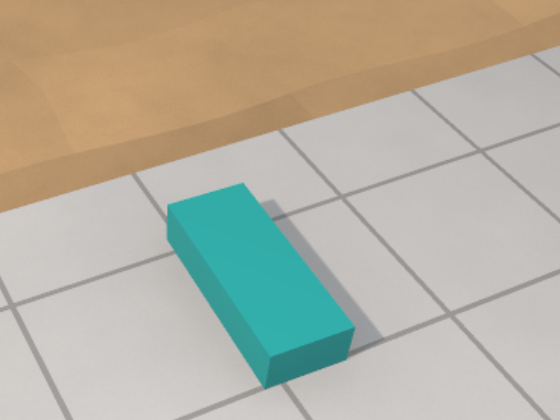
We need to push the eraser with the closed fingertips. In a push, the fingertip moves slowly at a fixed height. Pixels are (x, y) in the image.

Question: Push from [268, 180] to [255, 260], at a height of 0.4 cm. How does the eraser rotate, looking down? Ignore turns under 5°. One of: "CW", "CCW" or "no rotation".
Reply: CCW
